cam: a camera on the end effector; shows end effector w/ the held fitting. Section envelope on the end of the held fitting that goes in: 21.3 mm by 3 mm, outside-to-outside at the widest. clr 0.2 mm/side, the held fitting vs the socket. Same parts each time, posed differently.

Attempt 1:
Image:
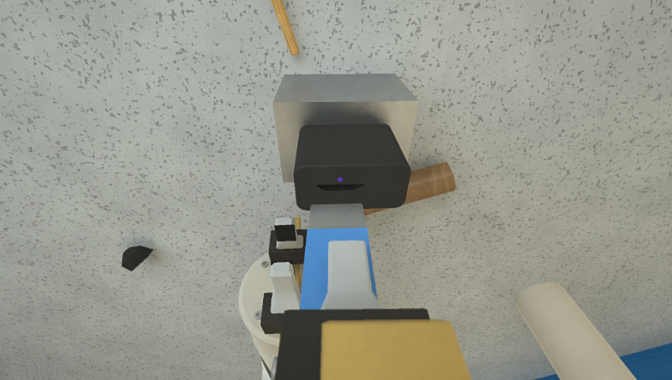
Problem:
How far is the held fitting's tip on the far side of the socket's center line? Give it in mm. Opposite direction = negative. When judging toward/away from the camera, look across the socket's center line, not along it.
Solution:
-0.3
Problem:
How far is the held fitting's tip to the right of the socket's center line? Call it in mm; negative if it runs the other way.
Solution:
-2.2
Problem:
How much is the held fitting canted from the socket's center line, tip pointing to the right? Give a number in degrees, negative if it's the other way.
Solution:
+2
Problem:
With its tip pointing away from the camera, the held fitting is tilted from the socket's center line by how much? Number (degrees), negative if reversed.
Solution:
0
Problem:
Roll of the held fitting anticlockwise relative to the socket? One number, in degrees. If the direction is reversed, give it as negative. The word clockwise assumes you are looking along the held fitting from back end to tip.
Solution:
+1
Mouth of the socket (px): [340, 187]
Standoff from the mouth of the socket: 13.8 mm

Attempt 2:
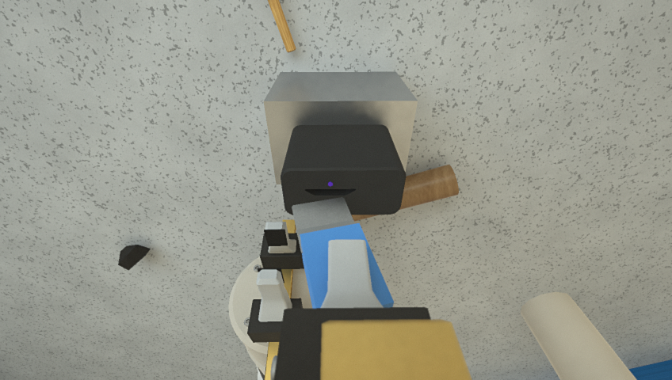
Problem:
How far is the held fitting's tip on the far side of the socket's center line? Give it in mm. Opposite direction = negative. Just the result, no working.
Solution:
-0.2
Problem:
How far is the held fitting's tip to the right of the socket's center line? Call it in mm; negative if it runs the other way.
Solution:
-5.0
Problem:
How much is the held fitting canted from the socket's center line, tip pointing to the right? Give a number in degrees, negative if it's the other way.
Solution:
-14
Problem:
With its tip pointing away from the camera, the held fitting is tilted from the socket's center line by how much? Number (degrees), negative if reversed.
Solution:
-4
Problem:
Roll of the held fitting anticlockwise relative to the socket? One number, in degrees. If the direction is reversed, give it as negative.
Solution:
0
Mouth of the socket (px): [330, 192]
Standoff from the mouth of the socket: 8.2 mm

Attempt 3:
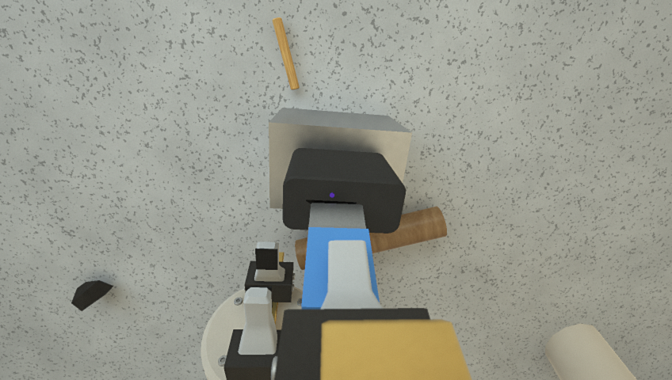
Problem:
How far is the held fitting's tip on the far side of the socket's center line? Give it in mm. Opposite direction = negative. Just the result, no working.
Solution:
-0.8
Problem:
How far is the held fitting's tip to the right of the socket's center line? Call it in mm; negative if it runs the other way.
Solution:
+2.2
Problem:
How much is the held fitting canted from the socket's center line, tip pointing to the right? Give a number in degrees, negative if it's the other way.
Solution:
+3
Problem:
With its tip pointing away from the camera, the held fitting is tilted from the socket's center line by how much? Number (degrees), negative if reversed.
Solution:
-12
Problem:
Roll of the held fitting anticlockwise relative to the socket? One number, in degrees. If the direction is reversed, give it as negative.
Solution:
+2
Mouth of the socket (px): [331, 204]
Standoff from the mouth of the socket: 3.7 mm

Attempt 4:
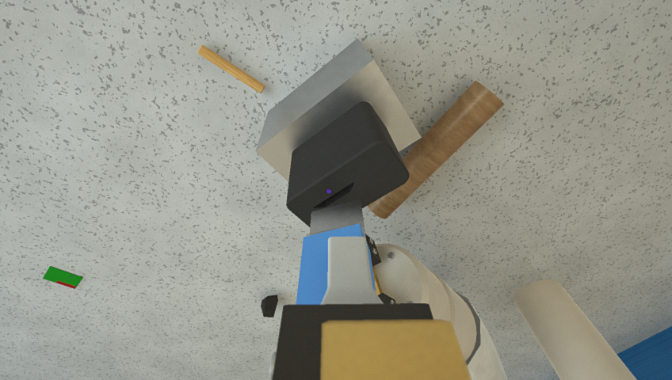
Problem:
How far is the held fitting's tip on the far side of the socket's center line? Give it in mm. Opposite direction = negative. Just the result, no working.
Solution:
-0.1
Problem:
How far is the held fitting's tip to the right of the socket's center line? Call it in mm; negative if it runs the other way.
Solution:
+0.1
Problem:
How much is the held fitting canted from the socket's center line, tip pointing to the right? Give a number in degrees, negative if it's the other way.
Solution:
+3
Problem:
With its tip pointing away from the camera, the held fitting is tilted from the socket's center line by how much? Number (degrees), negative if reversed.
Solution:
+1
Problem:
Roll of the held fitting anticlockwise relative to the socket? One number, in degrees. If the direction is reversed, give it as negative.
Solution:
-19
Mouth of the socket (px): [335, 197]
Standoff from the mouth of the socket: 7.0 mm

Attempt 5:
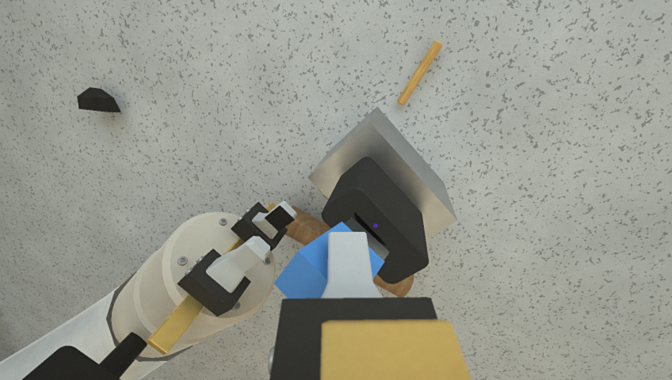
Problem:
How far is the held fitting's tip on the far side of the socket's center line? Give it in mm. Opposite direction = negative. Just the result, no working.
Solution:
-2.1
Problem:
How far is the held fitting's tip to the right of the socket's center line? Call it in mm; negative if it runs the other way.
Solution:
+0.7
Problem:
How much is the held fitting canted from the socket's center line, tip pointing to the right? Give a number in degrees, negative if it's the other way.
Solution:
+15
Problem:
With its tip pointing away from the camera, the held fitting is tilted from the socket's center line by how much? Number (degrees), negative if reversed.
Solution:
+11
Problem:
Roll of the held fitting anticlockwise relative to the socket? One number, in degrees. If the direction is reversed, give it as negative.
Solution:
+13
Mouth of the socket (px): [368, 230]
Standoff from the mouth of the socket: 7.9 mm

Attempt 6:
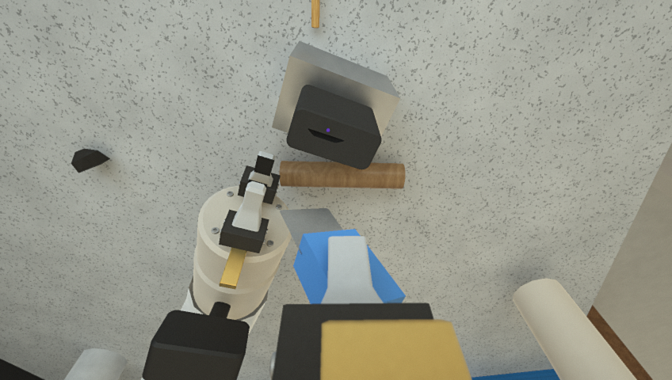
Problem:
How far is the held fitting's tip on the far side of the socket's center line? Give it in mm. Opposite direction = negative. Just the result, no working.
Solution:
+4.5
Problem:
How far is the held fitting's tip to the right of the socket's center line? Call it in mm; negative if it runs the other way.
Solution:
-6.7
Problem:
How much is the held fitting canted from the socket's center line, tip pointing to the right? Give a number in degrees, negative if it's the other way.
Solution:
-26
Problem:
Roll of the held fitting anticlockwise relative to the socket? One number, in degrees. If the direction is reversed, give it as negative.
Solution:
+2
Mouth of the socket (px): [325, 136]
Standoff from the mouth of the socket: 61.4 mm

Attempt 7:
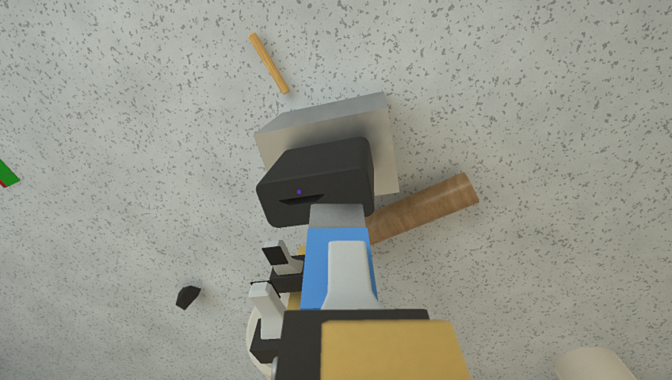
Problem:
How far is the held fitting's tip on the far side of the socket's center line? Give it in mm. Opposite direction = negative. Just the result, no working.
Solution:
-8.5
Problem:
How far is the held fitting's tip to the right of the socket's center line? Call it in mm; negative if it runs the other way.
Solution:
+15.1
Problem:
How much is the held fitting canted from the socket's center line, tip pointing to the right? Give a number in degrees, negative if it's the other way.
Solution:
-10
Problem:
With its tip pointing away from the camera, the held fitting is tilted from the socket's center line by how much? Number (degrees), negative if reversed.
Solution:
-6
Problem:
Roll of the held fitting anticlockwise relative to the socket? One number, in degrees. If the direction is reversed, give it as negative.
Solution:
-13
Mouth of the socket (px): [302, 200]
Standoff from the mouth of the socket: 9.5 mm
